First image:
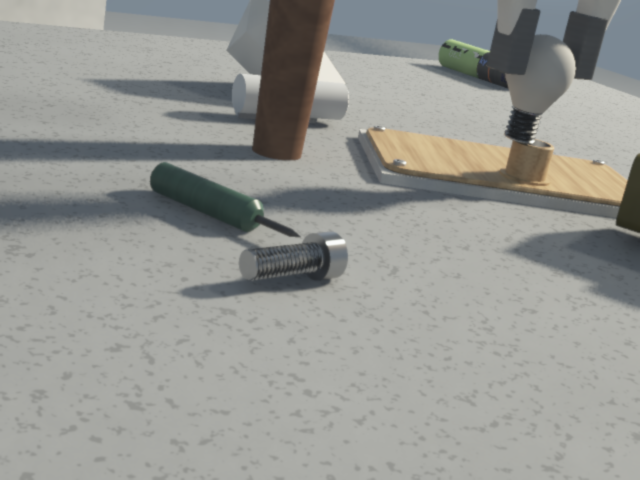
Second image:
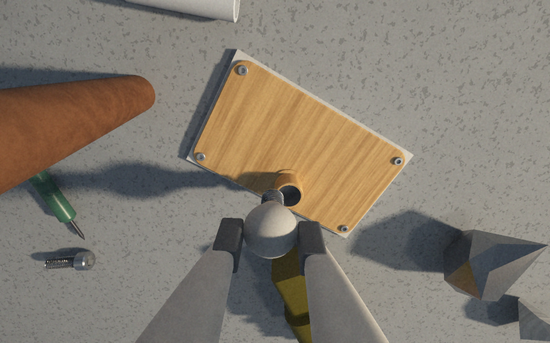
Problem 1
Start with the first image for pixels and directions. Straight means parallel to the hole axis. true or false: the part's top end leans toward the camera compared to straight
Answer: true
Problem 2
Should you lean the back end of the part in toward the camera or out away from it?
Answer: away
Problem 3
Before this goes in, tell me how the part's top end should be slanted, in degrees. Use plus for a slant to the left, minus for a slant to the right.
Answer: +2.8°
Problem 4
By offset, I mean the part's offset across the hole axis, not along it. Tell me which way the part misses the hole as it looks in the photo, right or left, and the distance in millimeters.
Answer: Left, 5.7 millimeters
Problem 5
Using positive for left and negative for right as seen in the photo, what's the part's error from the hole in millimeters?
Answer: +5.7 mm
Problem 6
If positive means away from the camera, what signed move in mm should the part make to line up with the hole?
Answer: +6.5 mm
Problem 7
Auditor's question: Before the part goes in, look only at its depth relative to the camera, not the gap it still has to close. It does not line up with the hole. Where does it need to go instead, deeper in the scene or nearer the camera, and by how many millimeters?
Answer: Deeper in the scene, 6.5 mm
